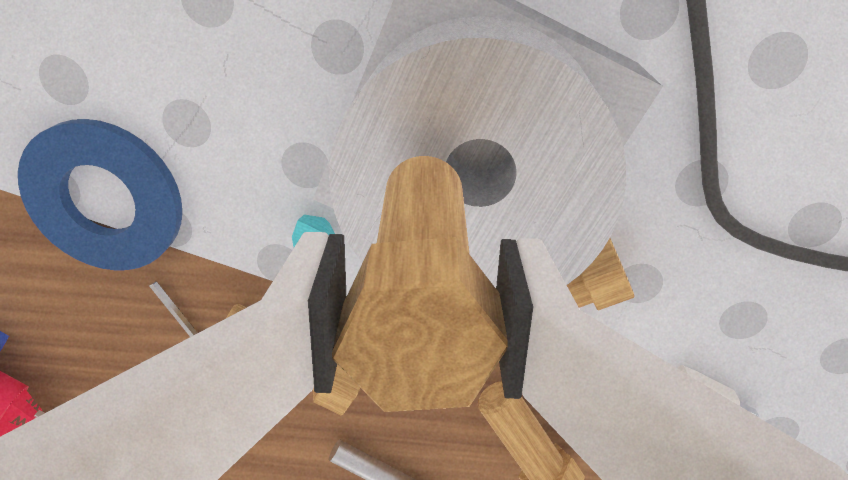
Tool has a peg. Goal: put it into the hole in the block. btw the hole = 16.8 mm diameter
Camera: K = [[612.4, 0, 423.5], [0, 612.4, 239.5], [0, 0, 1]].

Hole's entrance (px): [479, 173]
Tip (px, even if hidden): [424, 190]
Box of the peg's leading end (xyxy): [391, 159, 457, 219]
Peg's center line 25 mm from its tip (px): [422, 244]
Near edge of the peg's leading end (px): [426, 159]
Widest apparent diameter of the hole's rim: 73 px
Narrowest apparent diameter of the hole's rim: 67 px
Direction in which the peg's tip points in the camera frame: [0.01, -0.46, 0.89]
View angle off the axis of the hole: 22 degrees
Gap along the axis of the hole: 12 mm
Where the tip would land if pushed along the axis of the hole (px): [428, 170]
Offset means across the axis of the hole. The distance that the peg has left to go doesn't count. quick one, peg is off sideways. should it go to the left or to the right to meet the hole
to the right
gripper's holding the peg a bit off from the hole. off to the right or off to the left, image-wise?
to the left
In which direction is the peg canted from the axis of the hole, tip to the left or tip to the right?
Left
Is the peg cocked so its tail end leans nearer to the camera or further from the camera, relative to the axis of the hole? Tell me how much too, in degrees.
Nearer, 1 degree
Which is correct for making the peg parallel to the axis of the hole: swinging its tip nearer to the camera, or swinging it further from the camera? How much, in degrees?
Nearer, 1 degree
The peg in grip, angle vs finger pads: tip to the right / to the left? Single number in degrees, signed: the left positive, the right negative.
0
